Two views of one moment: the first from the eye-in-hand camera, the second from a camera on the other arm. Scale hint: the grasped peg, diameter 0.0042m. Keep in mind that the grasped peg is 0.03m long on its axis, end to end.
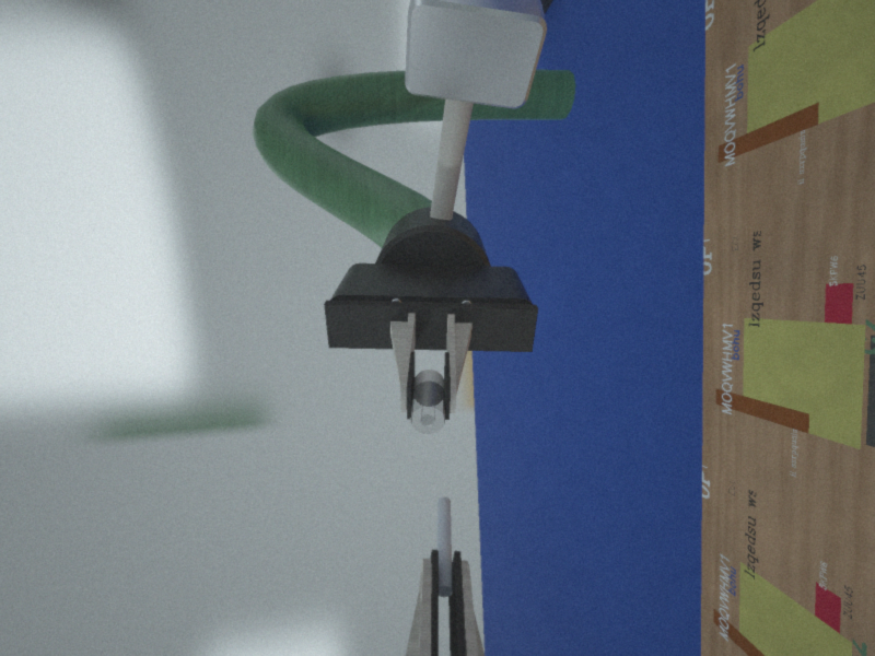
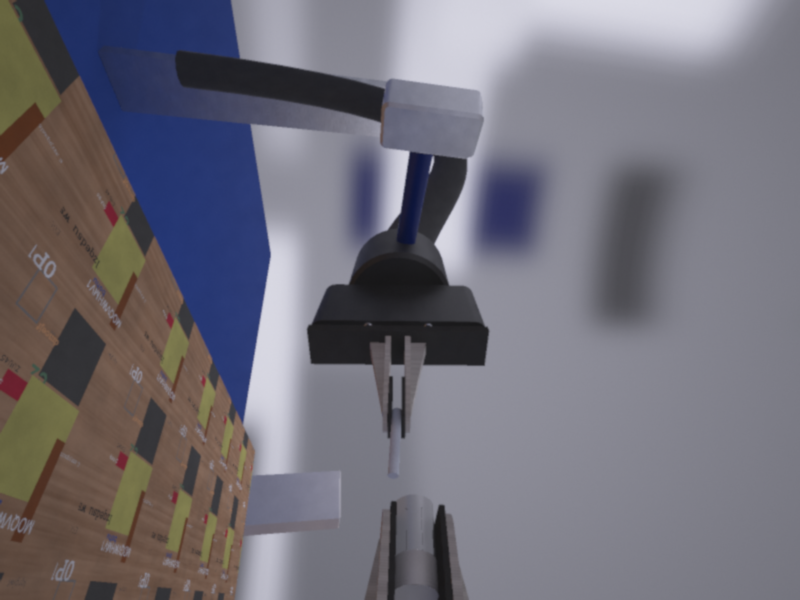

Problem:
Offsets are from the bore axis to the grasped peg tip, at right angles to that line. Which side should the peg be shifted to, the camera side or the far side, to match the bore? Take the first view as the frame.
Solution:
The camera side, 15.4 mm.

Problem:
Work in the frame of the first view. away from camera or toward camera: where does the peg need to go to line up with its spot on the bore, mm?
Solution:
toward camera, 15.4 mm

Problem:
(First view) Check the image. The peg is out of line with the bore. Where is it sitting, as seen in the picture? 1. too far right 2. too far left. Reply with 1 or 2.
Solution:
1

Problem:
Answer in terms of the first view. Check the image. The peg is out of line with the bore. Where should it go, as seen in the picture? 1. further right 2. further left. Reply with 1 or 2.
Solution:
2
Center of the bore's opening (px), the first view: x=427, y=420
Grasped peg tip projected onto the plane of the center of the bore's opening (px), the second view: x=391, y=532
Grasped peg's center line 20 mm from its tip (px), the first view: x=444, y=555

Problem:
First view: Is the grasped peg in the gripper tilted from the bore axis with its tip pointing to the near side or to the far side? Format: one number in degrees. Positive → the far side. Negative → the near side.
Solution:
6

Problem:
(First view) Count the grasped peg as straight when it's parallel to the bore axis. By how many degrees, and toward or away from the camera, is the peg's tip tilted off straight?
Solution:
6 degrees, away from the camera.
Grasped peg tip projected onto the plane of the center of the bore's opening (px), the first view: x=443, y=454
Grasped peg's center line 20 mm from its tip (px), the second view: x=395, y=430
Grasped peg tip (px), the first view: x=444, y=501
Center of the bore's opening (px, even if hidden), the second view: x=413, y=506
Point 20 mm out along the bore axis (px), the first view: x=426, y=462
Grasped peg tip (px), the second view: x=393, y=475
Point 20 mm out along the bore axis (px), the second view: x=413, y=452

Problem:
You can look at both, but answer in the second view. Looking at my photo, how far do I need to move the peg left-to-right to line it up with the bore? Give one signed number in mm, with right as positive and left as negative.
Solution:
+7.2 mm

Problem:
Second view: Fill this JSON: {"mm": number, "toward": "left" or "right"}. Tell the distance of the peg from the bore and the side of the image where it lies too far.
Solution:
{"mm": 7.2, "toward": "left"}
